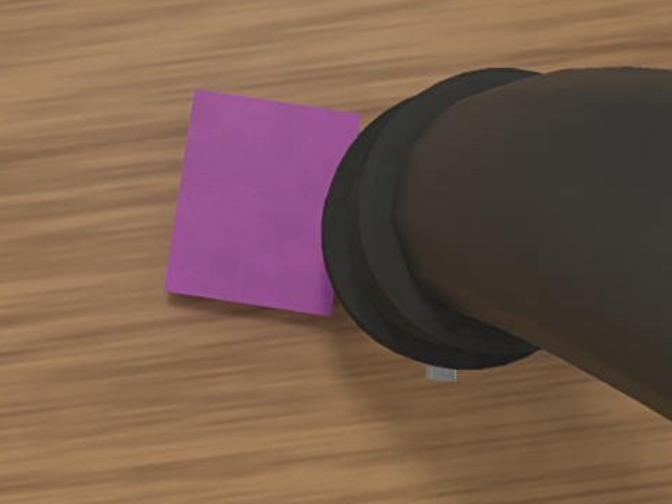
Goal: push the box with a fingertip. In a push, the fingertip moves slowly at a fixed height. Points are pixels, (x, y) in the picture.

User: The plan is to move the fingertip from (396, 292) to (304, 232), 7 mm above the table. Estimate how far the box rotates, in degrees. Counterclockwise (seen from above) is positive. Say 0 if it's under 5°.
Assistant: 0
